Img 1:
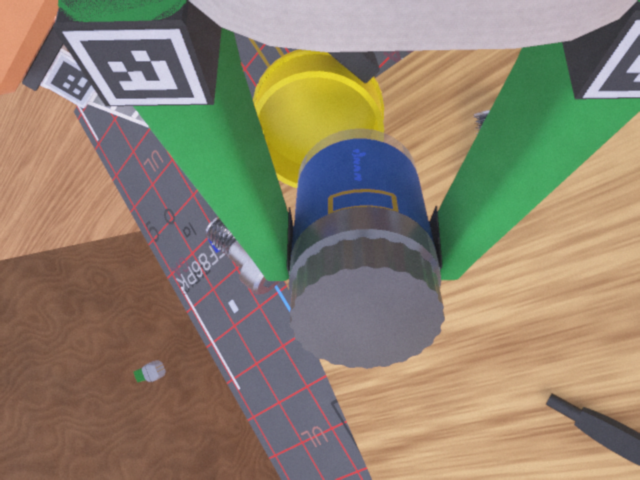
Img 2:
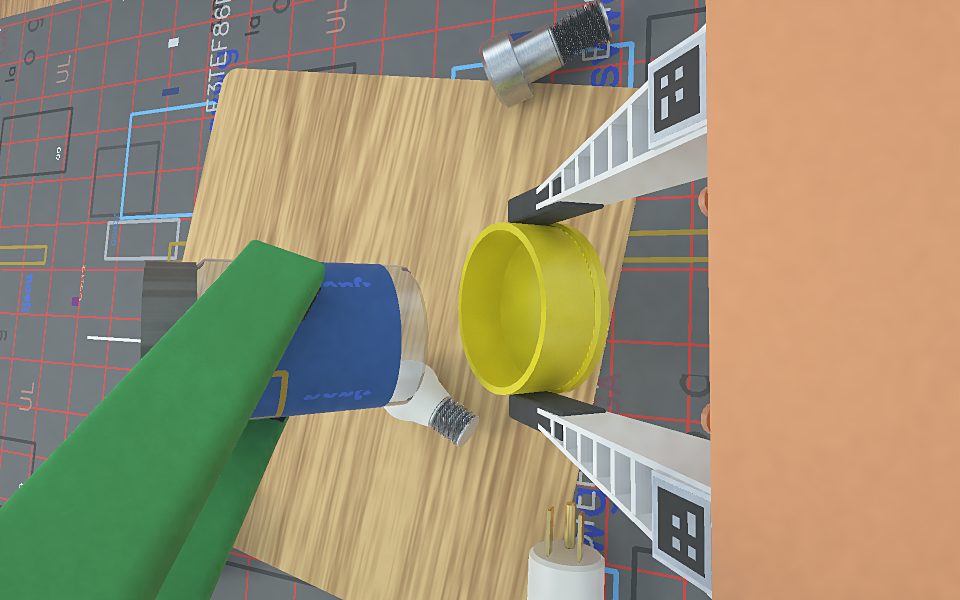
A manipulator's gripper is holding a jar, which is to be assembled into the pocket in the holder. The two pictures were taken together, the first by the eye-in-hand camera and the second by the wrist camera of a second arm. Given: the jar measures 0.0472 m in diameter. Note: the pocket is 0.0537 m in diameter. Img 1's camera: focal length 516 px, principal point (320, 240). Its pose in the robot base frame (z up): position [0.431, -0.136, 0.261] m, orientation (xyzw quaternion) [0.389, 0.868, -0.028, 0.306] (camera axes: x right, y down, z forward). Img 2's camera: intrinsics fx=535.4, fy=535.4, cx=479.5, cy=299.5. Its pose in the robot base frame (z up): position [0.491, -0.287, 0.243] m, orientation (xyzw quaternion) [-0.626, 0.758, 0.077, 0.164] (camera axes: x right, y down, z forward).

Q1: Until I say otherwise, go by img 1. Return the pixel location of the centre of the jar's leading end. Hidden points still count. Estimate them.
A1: (357, 179)

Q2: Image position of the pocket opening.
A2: (317, 136)

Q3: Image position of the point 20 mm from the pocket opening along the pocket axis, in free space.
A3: (315, 160)

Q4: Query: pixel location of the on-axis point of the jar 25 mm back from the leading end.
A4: (359, 217)

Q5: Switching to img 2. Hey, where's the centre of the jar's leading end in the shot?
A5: (403, 334)

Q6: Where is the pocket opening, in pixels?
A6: (496, 308)

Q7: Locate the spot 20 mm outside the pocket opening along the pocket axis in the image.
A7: (442, 308)

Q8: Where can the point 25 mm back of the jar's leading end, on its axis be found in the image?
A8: (329, 336)

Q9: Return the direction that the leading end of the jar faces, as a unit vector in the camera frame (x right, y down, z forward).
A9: [0.88, 0.00, 0.48]

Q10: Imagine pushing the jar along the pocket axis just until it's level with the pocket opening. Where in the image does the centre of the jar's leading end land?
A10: (475, 331)

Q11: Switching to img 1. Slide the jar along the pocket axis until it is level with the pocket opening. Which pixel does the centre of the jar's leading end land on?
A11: (354, 143)

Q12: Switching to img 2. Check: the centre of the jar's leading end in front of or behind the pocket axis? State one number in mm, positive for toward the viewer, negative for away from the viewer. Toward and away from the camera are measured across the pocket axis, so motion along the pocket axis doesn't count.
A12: -15.0

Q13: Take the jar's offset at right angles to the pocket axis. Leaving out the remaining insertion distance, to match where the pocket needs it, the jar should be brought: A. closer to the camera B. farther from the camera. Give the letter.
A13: A

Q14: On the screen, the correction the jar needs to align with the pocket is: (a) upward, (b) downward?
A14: (a) upward

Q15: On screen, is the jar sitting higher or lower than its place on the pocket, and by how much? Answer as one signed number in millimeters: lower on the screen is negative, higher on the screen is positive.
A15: -8.2 mm
